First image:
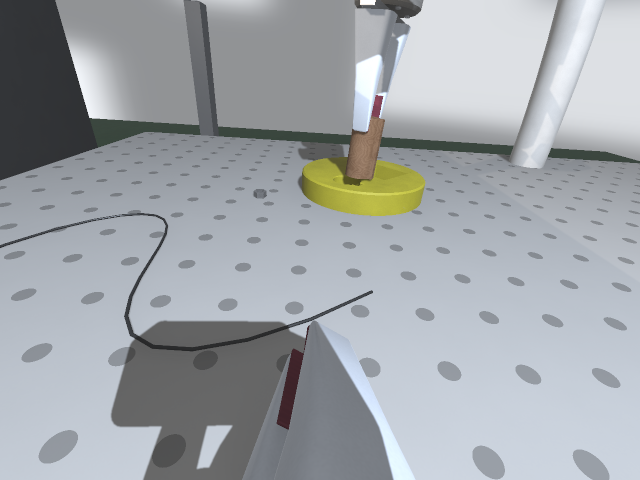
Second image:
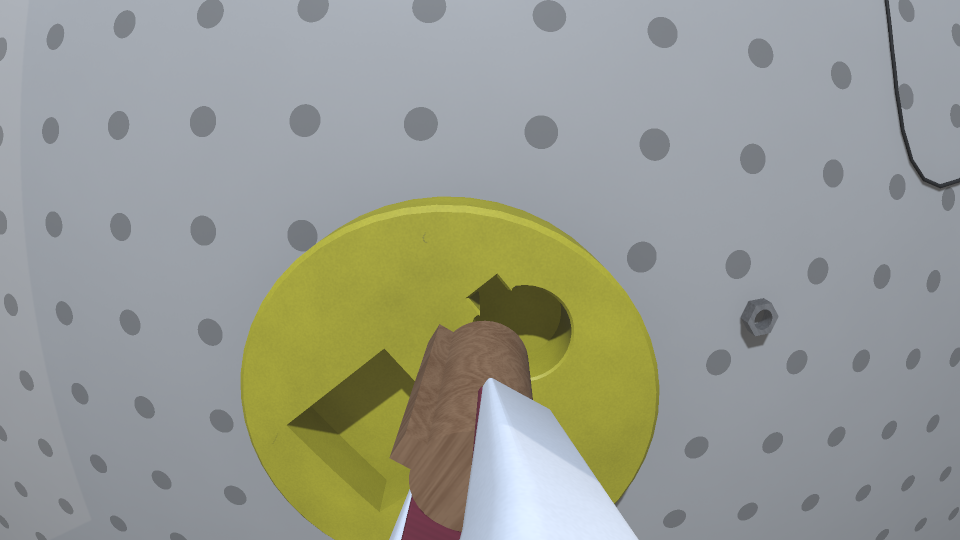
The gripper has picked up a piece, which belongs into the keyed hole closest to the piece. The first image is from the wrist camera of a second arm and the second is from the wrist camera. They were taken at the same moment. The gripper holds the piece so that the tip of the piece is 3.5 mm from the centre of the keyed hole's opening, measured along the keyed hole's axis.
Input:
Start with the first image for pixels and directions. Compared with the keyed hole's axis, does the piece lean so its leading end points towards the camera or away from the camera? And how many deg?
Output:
Towards, 1°

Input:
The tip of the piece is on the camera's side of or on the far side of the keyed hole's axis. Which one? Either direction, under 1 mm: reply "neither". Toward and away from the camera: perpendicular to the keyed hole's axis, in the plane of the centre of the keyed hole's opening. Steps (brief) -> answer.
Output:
The first image: leading end at [357, 175], keyed hole at [347, 179]
The second image: leading end at [484, 361], keyed hole at [522, 335]
Let g be the gap along the axis, d the offset away from the first image's camera, and s the offset to the right in the first image
s ≈ 10.6 mm
In the first image it looks 6.2 mm out along the axis: 0.95 g + 0.3 d = 6.2
In the second image it looks 5.1 mm out along the axis: 0.38 g + 0.83 d - 0.41 s = 5.1
Solving: g = 3.4 mm, d = 9.8 mm
=> Far side

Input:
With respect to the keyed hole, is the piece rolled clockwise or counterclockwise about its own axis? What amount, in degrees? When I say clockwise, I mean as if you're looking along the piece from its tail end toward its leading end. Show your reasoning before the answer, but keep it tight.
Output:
Across its leading end, its midline runs from [344, 172] to [370, 178]
Matched to the keyed hole, that would run from [346, 171] to [367, 179]
So it's rolled about 20° counterclockwise
=> Counterclockwise, 20°

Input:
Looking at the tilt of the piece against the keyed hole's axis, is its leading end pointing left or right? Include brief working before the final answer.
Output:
Leading end at [357, 175]
30 mm back along its center line: [361, 148]
If it were straight, that would be at [360, 148]
The difference has a component of 1.5 px right
At about 0.91 px/mm, that's 1.5 / 0.91 = 1.6 mm
Its tail end leans asin(1.6 / 30) = 3° that way, so its leading end points left
=> Left

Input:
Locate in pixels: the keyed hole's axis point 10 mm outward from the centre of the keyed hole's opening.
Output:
[348, 171]

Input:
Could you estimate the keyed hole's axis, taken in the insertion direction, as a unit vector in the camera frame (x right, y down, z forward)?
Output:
[-0.06, 0.87, 0.48]

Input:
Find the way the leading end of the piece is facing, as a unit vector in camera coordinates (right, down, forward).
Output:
[-0.12, 0.87, 0.47]

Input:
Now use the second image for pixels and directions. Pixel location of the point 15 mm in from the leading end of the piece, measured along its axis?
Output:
[482, 383]

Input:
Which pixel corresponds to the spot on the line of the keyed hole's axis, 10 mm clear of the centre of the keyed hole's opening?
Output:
[525, 347]

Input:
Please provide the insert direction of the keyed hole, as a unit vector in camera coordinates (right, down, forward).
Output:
[-0.02, -0.25, 0.97]

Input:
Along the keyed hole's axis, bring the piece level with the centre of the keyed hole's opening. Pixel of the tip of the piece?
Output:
[484, 357]

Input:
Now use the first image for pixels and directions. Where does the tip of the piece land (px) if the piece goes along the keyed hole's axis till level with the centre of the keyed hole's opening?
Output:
[356, 178]

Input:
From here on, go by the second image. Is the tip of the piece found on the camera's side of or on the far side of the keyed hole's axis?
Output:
Far side
